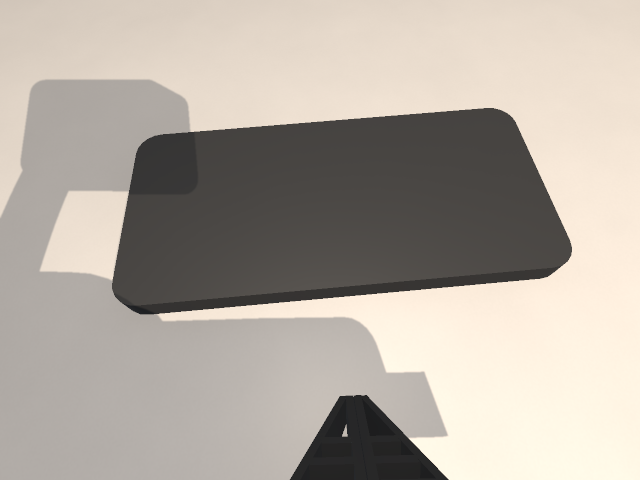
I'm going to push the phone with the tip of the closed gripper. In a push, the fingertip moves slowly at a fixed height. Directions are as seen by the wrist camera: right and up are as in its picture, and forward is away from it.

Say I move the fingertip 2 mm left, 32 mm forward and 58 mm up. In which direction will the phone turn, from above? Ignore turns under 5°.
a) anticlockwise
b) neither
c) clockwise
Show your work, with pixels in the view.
The push goes from (353, 407) to (341, 217).
In the view, it goes mostly up.
The center of mass is at (335, 200).
The push's line passes through the center of mass.
Pushing up, through the center of mass, slides it with almost no turn.
Answer: b

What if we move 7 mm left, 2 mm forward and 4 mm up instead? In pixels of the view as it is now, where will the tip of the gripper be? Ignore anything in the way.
(329, 392)
